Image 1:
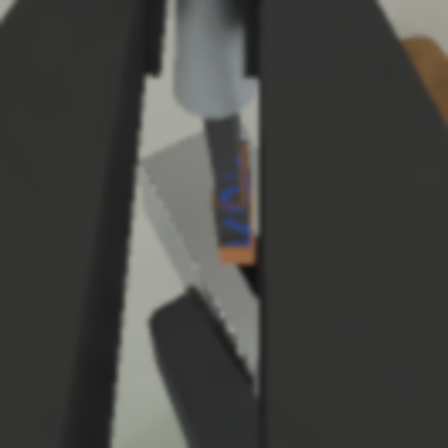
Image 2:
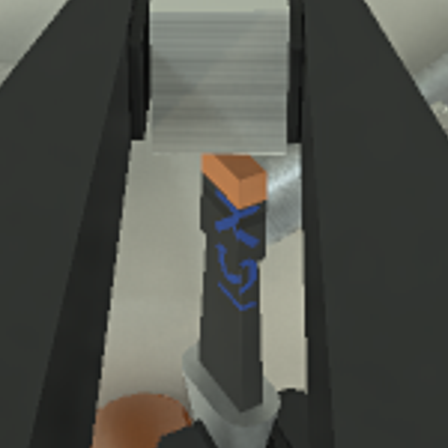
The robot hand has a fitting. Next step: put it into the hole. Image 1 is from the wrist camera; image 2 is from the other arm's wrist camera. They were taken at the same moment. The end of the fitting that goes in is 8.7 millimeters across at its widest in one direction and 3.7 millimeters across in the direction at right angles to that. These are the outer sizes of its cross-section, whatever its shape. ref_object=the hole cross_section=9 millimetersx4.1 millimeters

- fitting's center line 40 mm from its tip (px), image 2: (229, 407)
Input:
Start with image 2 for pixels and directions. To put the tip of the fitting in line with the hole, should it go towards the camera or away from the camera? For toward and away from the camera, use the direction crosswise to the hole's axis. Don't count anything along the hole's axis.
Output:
towards
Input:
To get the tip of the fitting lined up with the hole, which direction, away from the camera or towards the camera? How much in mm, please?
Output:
towards, 2 mm
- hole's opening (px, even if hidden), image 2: (222, 109)
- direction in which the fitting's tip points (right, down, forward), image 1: [0.06, 0.64, 0.76]
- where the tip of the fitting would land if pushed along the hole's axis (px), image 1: (236, 254)
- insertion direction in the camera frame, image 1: [-0.01, 0.53, 0.85]
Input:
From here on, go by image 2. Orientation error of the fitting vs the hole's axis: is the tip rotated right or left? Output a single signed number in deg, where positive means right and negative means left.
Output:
0
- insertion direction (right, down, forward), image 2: [0.02, -0.93, -0.37]
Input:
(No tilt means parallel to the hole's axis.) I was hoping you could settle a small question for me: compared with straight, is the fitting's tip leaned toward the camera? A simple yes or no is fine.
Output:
Yes
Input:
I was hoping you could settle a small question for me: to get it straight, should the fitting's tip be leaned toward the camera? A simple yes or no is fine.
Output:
No
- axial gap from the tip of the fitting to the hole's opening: 7 mm
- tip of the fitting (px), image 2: (233, 157)
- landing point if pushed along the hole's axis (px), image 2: (234, 102)
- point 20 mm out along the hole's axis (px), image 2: (222, 264)
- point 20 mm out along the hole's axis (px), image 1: (256, 193)
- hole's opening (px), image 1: (252, 260)
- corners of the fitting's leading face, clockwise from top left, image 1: (223, 202), (252, 202), (251, 263), (221, 263)
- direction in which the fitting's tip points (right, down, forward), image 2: [0.03, -0.86, -0.51]
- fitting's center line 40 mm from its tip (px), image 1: (212, 22)
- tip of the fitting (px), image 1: (237, 232)
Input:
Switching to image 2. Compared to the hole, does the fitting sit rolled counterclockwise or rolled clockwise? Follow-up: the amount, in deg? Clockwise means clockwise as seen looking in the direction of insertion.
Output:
clockwise, 29 deg
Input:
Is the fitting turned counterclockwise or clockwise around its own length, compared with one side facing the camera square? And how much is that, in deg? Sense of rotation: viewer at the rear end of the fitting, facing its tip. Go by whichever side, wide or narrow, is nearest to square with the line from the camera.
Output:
clockwise, 32 deg
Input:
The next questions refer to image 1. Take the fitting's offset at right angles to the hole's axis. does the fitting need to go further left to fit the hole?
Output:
no
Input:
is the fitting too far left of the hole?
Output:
yes
